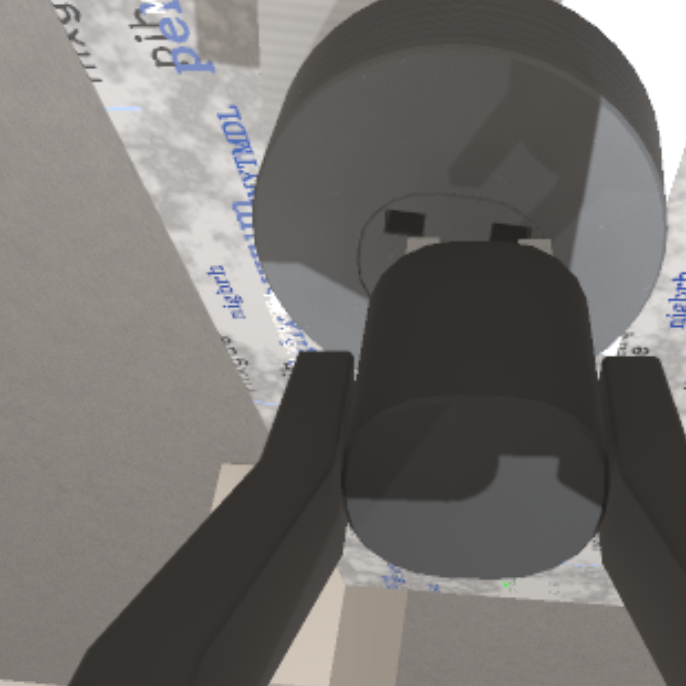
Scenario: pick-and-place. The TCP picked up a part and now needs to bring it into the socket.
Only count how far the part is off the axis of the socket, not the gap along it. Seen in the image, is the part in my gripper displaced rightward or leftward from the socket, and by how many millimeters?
Rightward, 5.7 mm
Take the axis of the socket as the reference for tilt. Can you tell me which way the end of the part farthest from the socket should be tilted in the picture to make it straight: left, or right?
Left
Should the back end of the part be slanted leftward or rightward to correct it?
It should be slanted leftward.
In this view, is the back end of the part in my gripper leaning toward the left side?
No
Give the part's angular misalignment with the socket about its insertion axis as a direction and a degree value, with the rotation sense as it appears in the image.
anticlockwise 6 deg
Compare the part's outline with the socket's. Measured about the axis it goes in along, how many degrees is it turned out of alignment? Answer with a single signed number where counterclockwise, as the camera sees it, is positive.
+6 degrees
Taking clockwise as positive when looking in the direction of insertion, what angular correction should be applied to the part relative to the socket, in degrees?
6°
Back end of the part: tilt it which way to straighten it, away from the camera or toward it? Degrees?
Away from the camera, 8°
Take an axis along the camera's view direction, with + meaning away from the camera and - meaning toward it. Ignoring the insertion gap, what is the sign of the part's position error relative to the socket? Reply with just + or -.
-
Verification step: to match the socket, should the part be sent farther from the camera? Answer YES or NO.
YES
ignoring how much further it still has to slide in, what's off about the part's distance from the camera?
it's too close
